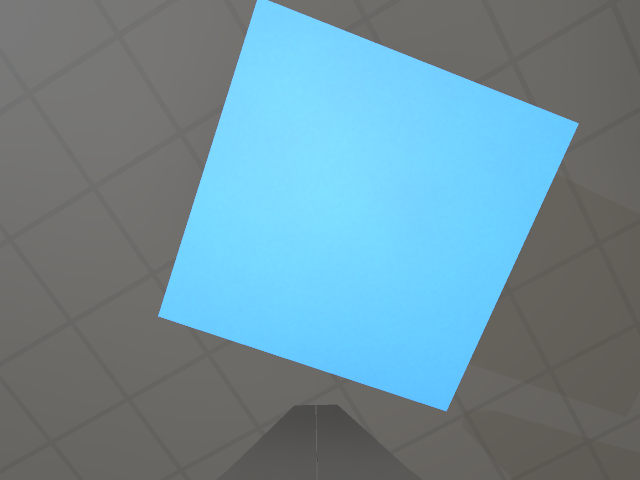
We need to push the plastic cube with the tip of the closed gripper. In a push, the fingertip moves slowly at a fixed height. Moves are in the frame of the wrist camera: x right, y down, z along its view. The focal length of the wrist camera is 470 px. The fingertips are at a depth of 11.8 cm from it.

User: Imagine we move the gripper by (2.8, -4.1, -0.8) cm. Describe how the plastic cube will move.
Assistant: It slides, and turns counterclockwise by about 35° (seen from above).

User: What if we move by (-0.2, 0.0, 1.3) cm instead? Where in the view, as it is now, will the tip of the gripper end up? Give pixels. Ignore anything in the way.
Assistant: (308, 395)

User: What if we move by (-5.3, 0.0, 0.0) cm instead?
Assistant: (105, 413)
